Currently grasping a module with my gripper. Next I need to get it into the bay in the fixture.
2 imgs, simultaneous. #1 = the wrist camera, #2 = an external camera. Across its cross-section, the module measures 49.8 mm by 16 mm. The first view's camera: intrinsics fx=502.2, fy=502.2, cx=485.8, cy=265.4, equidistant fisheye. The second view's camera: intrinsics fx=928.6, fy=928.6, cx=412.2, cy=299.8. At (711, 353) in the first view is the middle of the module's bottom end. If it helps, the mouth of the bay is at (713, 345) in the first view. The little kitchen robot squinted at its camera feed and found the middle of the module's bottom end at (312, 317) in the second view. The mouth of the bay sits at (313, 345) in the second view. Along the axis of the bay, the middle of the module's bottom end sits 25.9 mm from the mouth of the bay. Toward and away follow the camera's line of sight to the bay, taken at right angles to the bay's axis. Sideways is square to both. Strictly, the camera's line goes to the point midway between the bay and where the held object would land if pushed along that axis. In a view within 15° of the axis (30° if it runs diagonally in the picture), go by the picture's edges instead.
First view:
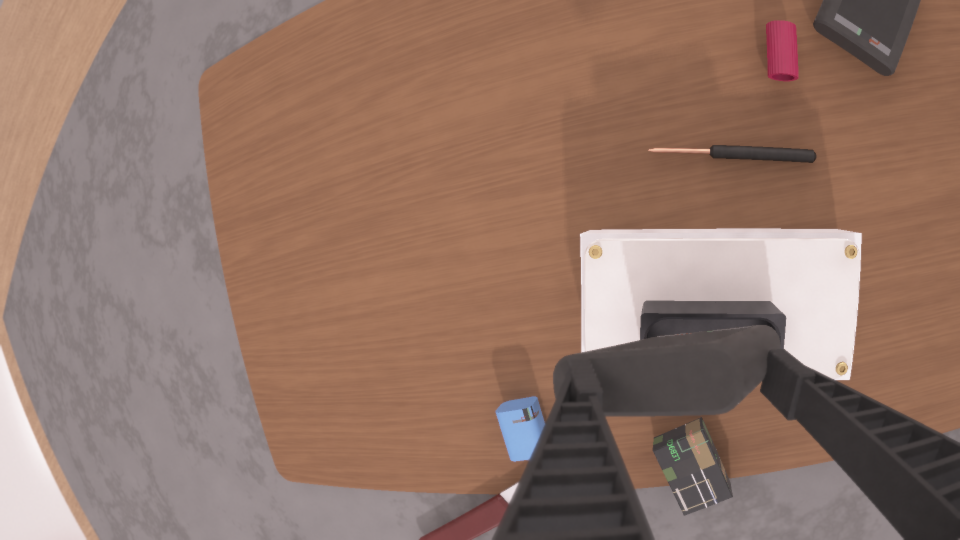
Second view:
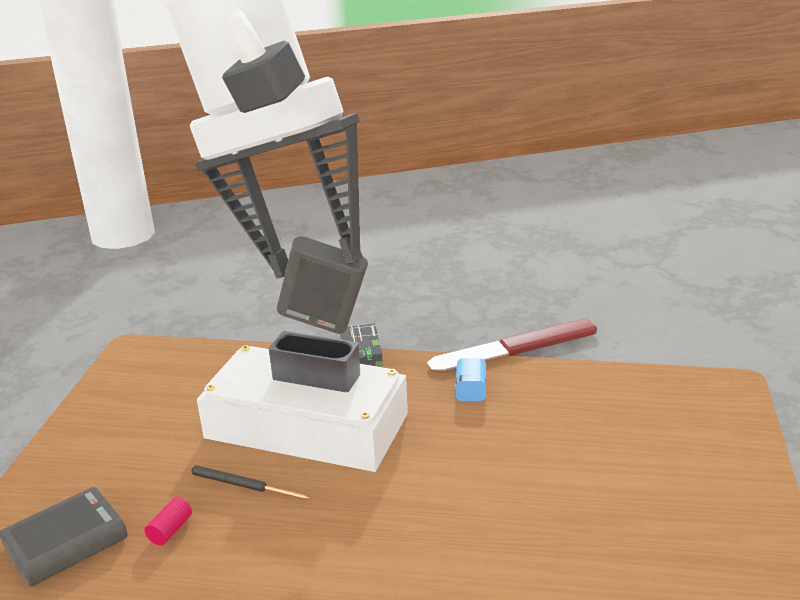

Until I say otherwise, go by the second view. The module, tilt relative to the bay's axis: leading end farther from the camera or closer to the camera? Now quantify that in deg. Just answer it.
18° farther
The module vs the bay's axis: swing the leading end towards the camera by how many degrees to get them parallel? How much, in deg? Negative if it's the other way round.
18
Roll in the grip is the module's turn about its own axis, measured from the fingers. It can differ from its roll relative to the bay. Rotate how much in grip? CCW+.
-7°
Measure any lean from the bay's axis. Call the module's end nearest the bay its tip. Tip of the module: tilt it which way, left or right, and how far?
15° to the right
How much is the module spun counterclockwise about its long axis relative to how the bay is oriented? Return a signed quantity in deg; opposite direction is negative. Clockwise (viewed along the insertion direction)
10
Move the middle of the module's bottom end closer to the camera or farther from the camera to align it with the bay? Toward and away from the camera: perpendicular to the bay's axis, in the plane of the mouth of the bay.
Farther
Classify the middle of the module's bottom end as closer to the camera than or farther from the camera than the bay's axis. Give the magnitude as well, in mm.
5.4 mm closer
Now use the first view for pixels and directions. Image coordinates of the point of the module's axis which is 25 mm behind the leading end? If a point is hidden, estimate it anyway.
(688, 363)
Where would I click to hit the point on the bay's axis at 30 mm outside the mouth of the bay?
(720, 369)
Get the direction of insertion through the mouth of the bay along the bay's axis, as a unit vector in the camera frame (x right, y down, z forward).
[0.34, -0.12, 0.93]
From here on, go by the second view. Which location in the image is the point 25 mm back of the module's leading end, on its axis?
(319, 292)
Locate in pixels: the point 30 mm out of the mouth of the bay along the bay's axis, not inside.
(309, 308)
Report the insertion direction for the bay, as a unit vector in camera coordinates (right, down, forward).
[0.03, 0.87, 0.50]
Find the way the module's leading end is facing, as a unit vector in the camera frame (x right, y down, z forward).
[-0.26, 0.68, 0.69]
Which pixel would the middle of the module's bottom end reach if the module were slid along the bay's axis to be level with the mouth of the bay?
(315, 349)
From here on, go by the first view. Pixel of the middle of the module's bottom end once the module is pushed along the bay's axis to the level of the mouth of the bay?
(705, 334)
